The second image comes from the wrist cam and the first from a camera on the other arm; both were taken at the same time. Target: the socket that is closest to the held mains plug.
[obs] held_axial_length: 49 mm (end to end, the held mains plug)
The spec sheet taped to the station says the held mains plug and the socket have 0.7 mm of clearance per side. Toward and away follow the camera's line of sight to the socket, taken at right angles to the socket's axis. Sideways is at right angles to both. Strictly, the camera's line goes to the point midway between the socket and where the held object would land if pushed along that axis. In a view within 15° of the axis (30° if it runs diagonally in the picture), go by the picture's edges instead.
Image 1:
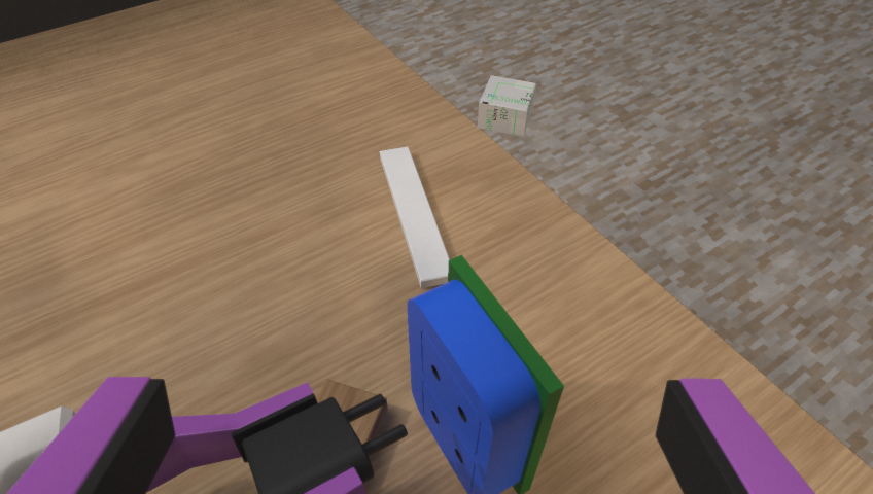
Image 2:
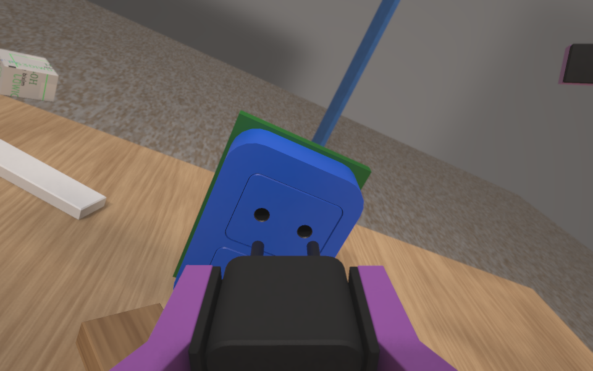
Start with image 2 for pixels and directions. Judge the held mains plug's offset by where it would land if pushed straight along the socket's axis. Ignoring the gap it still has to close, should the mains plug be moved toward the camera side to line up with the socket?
No
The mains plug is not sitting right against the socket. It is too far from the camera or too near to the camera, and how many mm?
Too near to the camera, by 4.0 mm.
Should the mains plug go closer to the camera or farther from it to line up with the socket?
Farther
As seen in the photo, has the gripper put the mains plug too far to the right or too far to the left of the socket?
It has put it too far to the right.
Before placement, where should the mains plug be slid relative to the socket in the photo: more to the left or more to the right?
It should be slid more to the left.
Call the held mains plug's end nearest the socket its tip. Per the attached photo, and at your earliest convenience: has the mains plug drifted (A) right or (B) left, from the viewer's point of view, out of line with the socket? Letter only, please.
A
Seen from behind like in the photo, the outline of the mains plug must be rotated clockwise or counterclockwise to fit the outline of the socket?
clockwise
